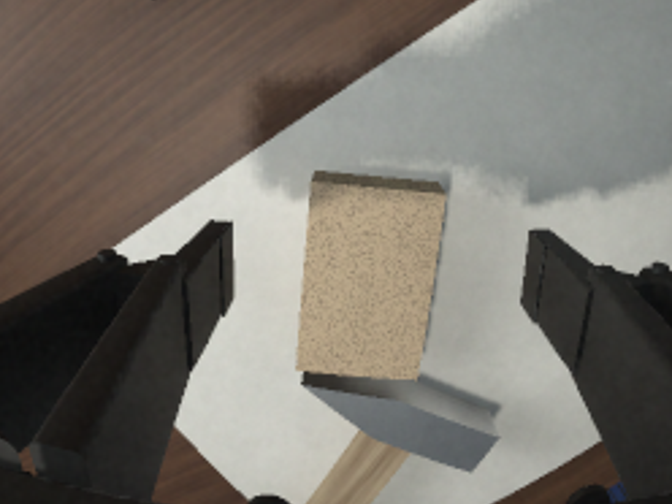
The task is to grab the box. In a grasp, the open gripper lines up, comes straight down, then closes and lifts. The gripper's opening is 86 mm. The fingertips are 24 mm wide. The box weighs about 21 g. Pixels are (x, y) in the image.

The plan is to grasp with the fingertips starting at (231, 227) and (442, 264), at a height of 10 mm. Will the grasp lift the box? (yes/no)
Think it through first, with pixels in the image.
Way in: clear.
The fingers overlap it by 10 mm from their tips.
Width at the pads: 51 mm
Once gripped, the pads press on it head-on.
Weight: about 21 g
Center of mass: (366, 278), 11 mm horizontally from the middle of where it's gripped
The pads can hold that.
Answer: yes
